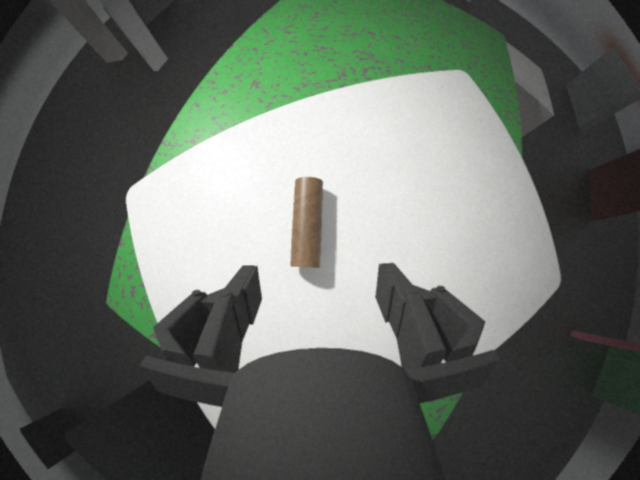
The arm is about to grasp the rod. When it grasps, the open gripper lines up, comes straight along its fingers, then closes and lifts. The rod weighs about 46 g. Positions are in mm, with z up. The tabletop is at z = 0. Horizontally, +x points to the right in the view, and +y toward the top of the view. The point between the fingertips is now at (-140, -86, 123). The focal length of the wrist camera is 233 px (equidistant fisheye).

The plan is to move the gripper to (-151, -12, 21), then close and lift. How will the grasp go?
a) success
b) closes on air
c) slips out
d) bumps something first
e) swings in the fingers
a

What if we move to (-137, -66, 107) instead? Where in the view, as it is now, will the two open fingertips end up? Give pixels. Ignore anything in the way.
(270, 251) and (374, 249)

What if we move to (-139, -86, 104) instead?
(268, 280) and (371, 278)
